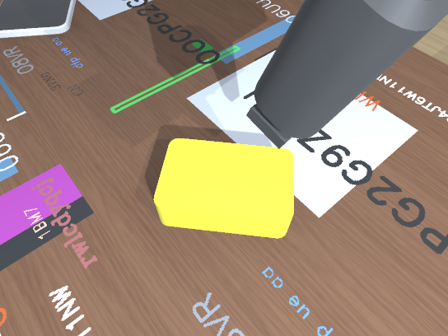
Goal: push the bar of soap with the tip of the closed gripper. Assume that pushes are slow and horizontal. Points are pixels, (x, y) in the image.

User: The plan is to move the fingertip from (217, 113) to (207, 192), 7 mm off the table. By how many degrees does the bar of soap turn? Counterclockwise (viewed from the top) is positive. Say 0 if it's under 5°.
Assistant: 30
